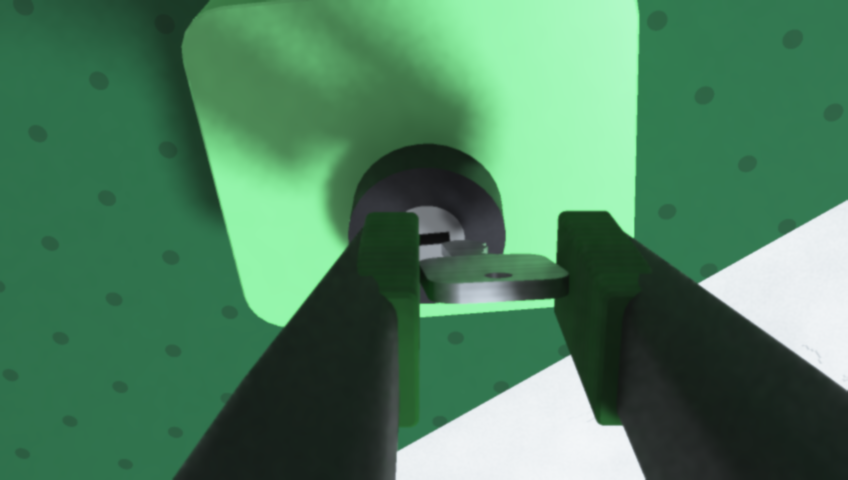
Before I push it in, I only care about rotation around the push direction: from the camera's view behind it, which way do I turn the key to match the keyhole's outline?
Counterclockwise

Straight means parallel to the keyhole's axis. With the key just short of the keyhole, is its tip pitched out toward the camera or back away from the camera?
Back away from the camera

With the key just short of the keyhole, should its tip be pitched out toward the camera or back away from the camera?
Out toward the camera

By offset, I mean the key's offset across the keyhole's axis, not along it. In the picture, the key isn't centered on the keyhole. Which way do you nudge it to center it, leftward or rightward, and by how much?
Leftward, 6.1 mm

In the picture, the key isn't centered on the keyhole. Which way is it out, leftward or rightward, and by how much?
Rightward, 6.1 mm

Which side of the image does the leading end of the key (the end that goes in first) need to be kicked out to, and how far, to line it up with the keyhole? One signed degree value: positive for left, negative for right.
-8°

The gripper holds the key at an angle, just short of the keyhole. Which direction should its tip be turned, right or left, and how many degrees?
Right, 8 degrees

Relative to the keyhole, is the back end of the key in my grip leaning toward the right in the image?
Yes
